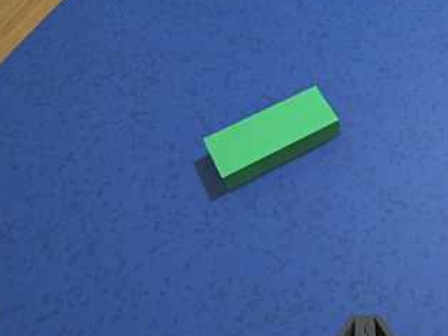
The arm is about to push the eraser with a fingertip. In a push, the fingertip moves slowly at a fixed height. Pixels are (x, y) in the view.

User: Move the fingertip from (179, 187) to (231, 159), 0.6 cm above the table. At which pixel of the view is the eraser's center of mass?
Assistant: (273, 136)

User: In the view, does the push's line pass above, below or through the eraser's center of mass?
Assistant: Through it

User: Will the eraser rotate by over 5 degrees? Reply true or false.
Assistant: false
